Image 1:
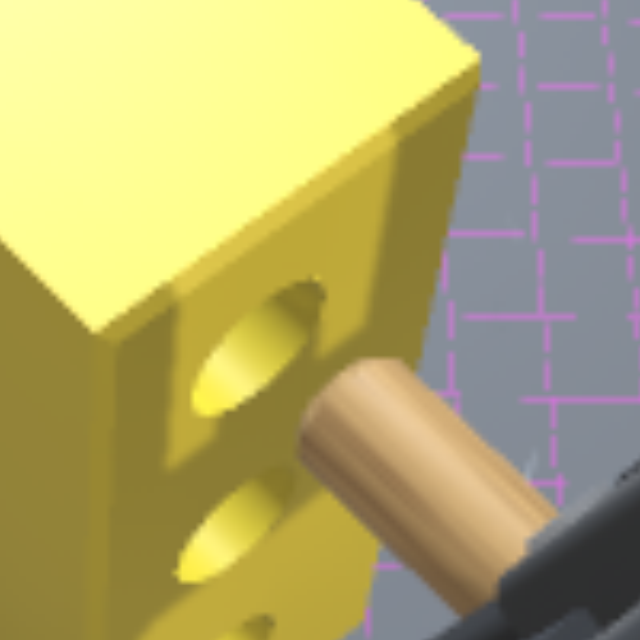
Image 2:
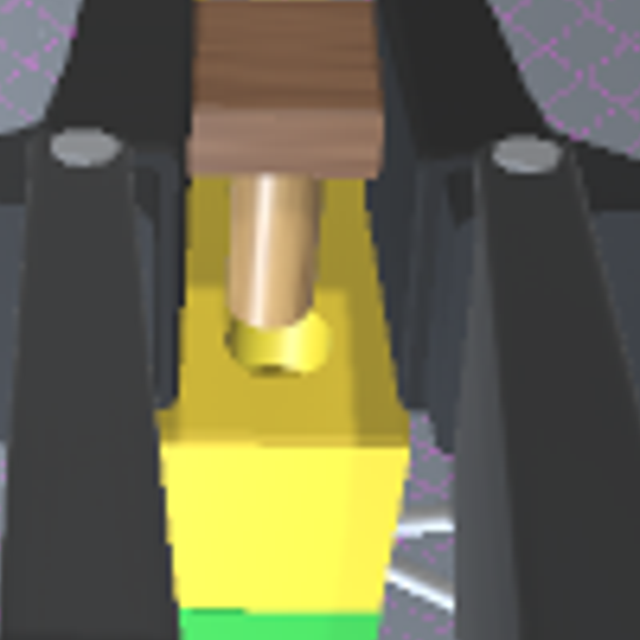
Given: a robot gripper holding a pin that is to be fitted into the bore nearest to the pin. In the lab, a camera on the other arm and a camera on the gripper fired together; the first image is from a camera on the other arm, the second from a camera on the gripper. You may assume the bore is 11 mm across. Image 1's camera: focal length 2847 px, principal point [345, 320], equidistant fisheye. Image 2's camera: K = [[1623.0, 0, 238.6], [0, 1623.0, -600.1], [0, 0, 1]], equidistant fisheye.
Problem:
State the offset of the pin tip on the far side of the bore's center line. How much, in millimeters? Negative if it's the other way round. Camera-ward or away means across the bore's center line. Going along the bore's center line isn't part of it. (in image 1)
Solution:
0

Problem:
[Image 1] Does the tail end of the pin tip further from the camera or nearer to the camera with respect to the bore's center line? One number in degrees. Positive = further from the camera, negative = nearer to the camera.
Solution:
0.0
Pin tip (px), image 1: [337, 398]
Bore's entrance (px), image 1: [259, 348]
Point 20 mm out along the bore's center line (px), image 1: [487, 570]
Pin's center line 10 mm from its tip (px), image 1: [451, 509]
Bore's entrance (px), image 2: [278, 339]
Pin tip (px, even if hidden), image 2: [269, 305]
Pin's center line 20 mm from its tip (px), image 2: [279, 169]
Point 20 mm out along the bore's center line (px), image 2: [288, 210]
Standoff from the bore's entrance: 6 mm
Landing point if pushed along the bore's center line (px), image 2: [267, 339]
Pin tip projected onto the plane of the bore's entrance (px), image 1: [273, 337]

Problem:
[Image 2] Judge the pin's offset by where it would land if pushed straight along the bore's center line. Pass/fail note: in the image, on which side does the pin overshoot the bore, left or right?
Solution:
Left
